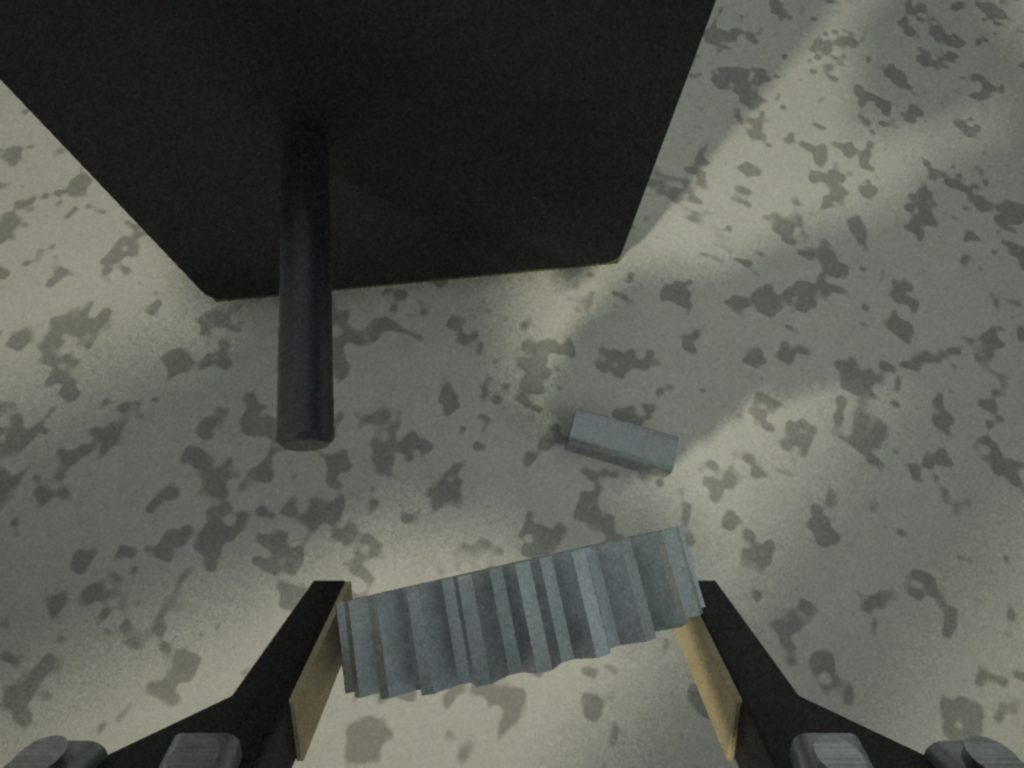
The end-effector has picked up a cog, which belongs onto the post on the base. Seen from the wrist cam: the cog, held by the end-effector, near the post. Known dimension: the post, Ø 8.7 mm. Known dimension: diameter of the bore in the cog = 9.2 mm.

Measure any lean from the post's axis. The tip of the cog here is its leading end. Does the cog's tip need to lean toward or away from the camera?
It needs to lean away from the camera.

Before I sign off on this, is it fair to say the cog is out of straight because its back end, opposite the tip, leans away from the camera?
Yes

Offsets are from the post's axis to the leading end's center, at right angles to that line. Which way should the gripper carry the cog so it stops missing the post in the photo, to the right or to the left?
It should carry it to the left.

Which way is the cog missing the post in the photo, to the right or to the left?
It's missing it to the right.

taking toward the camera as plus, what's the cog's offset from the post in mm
-2.4 mm

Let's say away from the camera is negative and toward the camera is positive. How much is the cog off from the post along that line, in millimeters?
-2.4 mm

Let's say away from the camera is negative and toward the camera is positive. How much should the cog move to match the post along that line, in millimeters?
+2.4 mm

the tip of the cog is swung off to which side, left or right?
left

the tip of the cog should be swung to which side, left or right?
right

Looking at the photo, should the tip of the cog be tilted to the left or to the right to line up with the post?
To the right.
